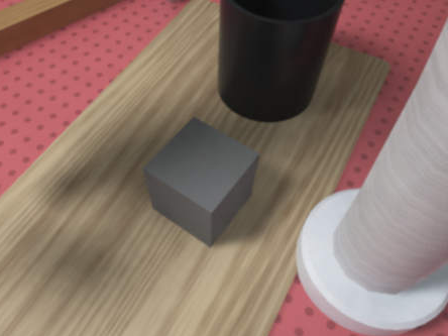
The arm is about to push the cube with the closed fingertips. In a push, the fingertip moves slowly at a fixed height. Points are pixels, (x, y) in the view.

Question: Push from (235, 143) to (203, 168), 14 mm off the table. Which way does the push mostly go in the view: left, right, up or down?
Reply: left

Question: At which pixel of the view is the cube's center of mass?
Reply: (202, 183)

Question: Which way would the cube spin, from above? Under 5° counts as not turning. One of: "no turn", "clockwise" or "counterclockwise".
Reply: counterclockwise
